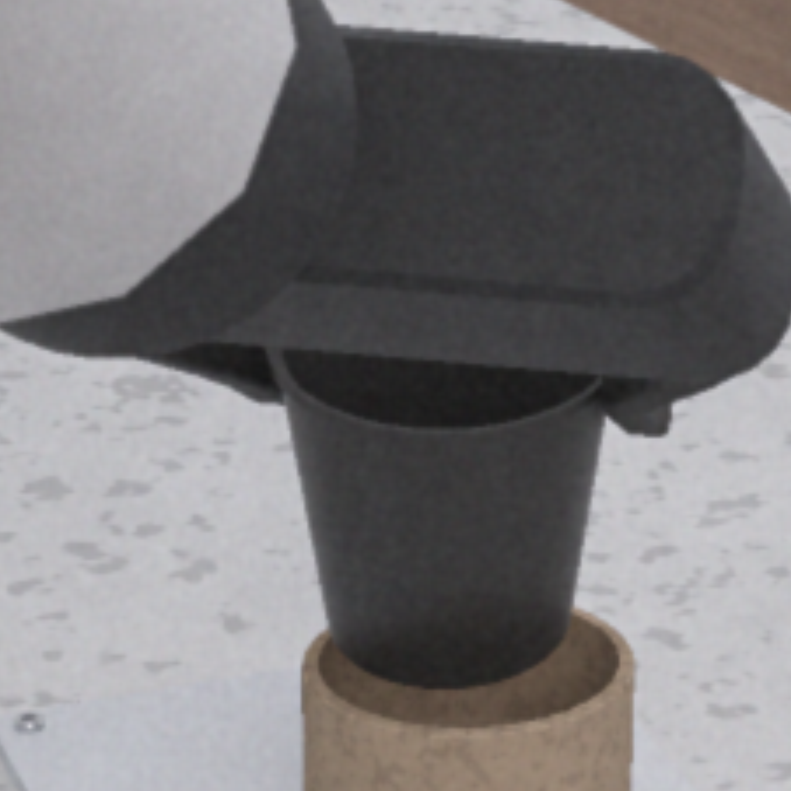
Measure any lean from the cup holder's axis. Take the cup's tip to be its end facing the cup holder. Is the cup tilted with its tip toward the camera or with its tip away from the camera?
It's tilted 12.2° with its tip away from the camera.
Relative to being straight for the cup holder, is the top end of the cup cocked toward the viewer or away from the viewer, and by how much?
Toward the viewer, 12.2°
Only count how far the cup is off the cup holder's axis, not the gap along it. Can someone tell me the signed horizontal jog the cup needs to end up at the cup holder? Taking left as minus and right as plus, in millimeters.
+3.1 mm
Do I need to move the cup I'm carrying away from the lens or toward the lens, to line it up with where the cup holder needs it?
I need to move it toward the lens.
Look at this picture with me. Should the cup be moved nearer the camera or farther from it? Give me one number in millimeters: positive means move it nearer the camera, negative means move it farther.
+7.7 mm
